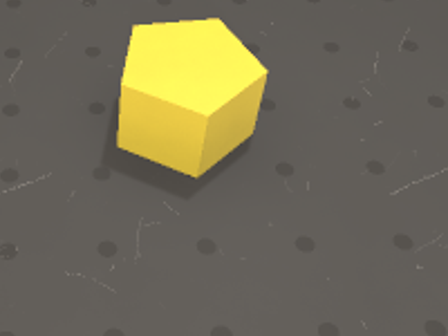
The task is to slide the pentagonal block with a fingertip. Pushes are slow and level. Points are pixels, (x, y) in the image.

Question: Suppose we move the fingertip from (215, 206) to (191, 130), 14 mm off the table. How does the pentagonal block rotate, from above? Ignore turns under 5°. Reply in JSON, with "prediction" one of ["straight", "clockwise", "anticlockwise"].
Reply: {"prediction": "straight"}
